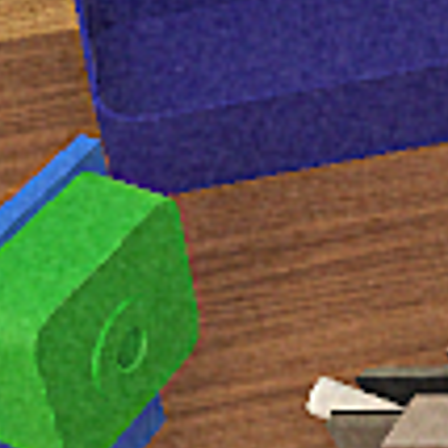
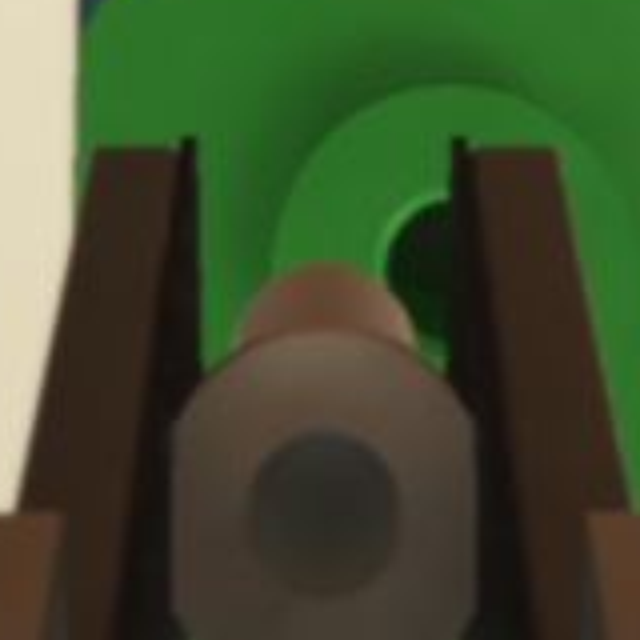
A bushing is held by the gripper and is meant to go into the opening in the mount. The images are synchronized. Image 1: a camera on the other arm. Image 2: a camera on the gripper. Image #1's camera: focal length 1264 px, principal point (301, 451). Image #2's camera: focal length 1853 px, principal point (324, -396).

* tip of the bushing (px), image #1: (318, 395)
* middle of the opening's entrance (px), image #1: (132, 349)
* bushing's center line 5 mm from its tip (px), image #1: (338, 403)
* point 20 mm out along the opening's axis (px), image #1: (208, 379)
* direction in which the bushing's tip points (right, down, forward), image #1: [-0.86, -0.35, 0.37]
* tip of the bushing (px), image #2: (324, 359)
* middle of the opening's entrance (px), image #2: (454, 272)
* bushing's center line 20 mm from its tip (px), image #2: (324, 482)
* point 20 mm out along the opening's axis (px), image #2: (478, 331)
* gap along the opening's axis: 42 mm
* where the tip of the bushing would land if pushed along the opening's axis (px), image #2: (324, 227)
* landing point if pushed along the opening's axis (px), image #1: (157, 333)

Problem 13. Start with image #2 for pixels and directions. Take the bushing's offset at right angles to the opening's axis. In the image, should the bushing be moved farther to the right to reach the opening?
Yes

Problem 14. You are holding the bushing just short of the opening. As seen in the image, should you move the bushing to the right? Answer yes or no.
Yes

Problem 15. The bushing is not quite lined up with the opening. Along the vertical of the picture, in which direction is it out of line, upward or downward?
Upward

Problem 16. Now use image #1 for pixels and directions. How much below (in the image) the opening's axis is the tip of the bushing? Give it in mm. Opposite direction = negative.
-5

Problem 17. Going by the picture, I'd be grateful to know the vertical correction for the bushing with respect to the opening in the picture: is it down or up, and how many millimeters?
Down, 5 mm
